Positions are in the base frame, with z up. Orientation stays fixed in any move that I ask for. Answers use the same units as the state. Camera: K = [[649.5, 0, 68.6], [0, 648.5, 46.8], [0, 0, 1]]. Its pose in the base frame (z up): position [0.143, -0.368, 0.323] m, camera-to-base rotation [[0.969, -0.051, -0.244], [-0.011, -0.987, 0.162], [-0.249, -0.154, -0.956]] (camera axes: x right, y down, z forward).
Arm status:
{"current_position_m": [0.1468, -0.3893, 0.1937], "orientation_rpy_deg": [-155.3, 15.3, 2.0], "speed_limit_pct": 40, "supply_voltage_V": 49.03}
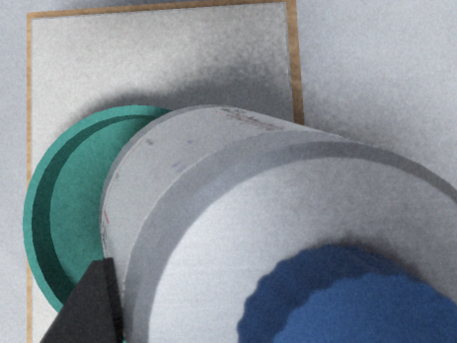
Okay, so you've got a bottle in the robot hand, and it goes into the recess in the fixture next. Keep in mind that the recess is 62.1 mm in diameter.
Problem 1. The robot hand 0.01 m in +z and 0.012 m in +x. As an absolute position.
[0.1588, -0.3893, 0.2037]
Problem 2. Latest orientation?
[-155.3, 15.3, 2.0]
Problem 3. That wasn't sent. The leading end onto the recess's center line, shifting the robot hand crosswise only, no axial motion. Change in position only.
[-0.0206, -0.0045, 0.0000]
